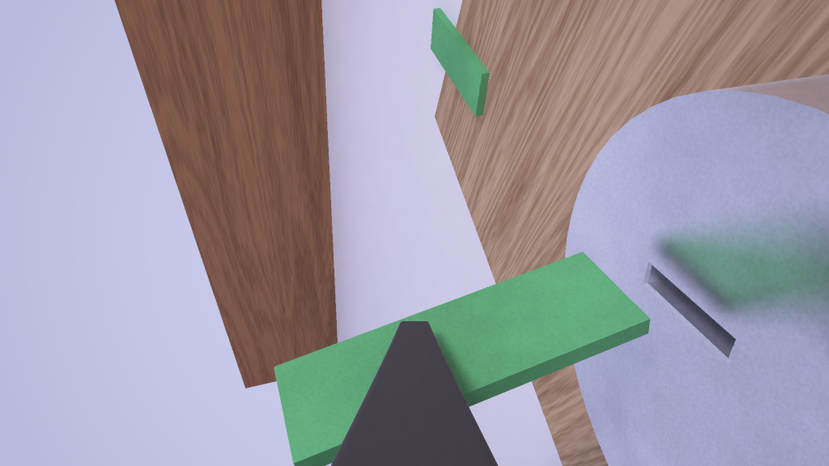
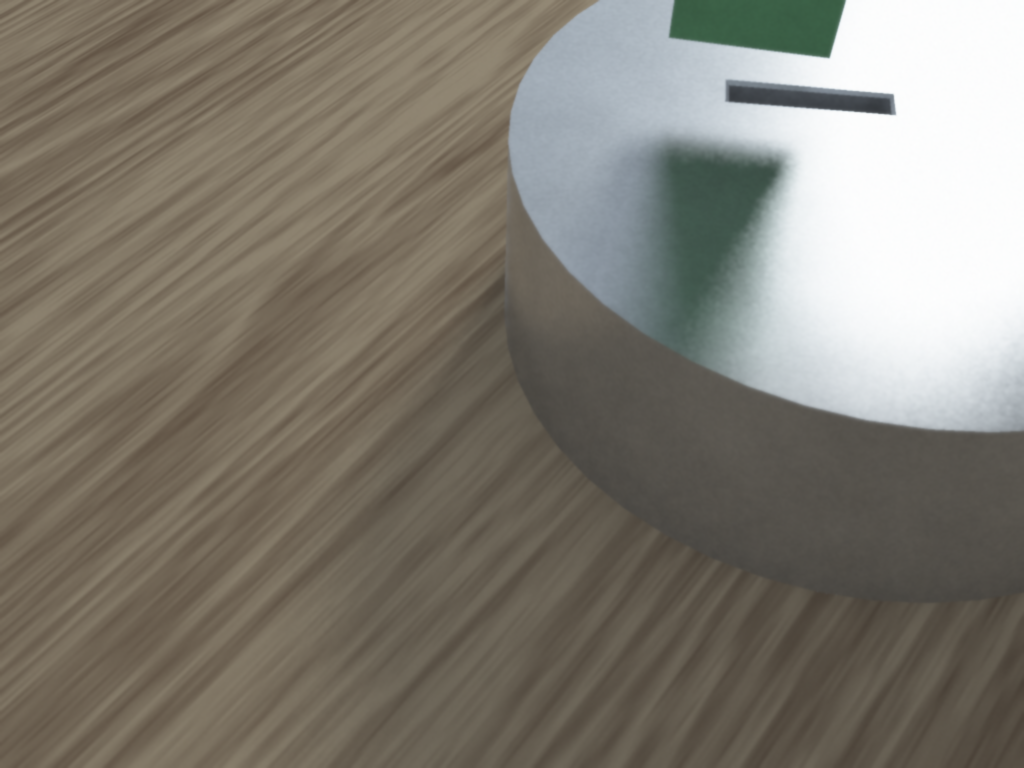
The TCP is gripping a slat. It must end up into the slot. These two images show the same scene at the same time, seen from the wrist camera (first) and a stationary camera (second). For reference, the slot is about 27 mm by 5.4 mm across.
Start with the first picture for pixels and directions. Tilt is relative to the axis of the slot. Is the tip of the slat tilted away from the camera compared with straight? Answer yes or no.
no

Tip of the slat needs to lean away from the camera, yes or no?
Yes

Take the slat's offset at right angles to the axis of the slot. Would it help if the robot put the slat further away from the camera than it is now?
No

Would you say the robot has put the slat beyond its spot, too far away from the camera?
Yes

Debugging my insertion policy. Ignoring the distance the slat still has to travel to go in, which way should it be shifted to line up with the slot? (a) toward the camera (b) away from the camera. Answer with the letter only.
a

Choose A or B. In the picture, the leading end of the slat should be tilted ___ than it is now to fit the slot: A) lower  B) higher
A

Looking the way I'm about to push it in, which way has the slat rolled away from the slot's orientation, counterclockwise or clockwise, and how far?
Clockwise, 2°.

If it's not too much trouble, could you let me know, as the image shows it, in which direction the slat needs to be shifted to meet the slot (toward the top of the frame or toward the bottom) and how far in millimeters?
Toward the bottom of the frame, 7.8 mm

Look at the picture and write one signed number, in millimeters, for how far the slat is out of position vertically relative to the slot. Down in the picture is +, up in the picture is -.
-7.8 mm
